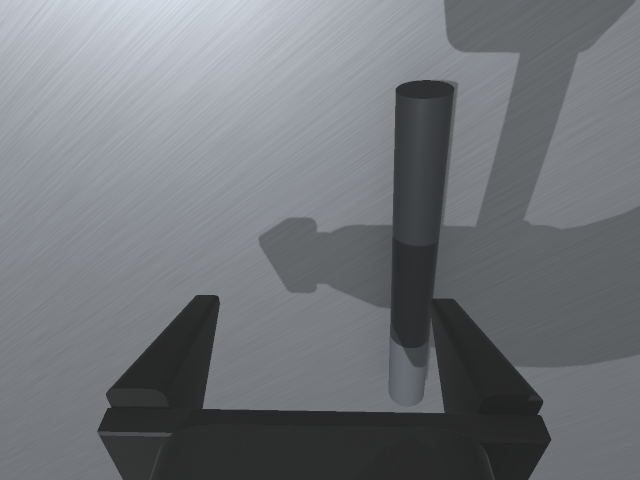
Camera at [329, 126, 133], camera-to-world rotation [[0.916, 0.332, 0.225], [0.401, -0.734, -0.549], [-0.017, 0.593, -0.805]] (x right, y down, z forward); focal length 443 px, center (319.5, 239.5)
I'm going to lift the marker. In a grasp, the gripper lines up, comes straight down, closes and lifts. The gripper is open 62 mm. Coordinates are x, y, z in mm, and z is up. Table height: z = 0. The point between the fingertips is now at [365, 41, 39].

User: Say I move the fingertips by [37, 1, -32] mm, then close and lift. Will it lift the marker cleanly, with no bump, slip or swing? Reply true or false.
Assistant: true
